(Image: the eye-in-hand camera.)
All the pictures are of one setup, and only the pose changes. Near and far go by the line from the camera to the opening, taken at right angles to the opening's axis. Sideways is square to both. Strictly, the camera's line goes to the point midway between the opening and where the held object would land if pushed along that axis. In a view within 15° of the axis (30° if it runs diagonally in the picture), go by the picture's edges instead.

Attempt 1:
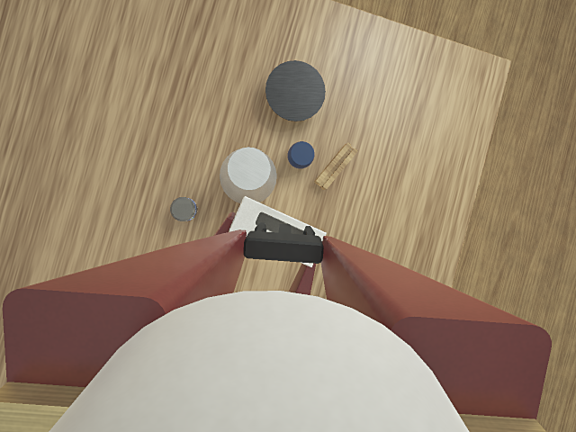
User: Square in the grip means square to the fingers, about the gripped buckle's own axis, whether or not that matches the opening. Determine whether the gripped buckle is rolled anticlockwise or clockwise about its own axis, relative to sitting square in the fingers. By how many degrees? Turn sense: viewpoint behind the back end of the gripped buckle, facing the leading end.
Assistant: 0°

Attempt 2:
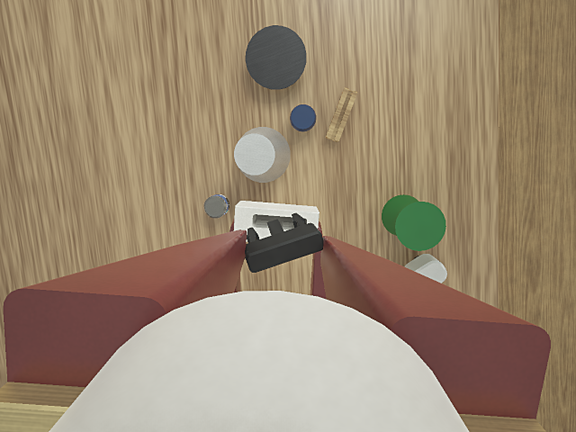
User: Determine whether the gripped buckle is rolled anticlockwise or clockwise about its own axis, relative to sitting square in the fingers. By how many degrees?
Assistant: 21° anticlockwise

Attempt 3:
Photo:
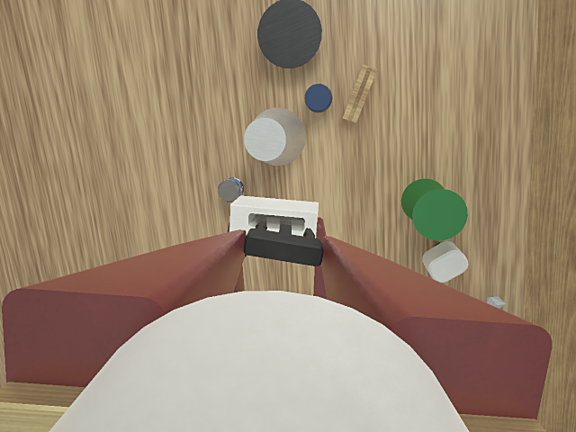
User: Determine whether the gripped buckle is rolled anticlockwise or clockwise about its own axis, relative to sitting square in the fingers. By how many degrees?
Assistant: 5° clockwise

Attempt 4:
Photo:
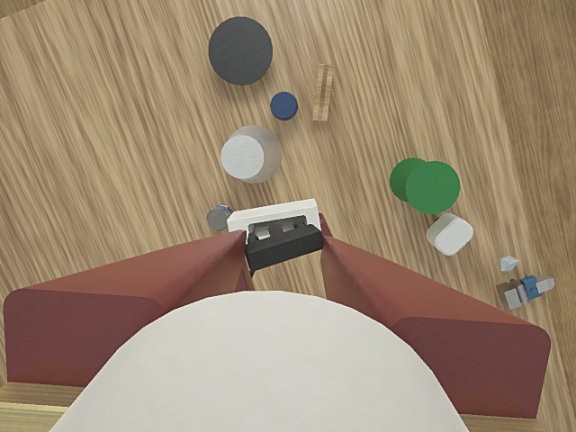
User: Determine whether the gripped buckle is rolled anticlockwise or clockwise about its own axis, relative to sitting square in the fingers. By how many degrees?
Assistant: 20° anticlockwise

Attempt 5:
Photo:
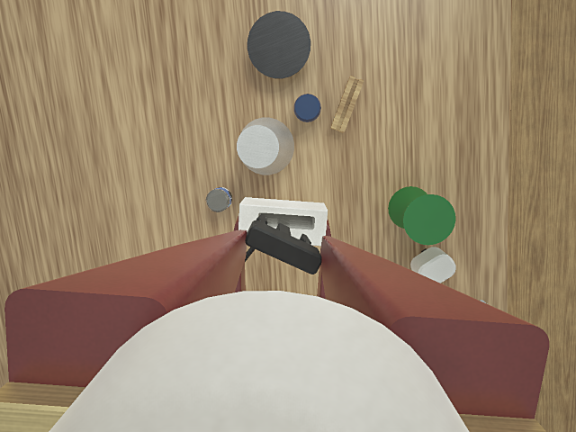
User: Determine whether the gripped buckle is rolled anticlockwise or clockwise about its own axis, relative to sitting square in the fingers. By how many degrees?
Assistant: 22° clockwise

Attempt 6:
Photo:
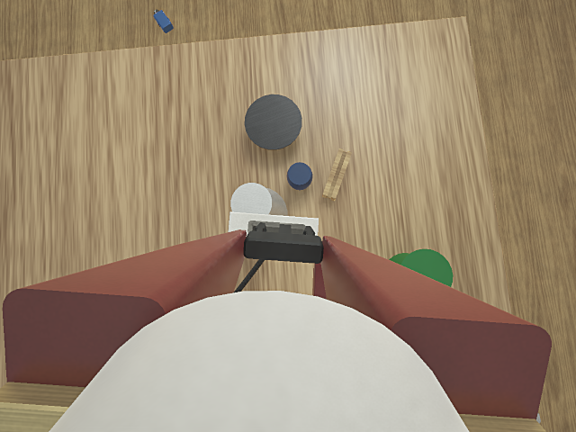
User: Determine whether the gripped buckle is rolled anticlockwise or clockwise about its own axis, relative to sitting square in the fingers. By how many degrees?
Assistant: 0°
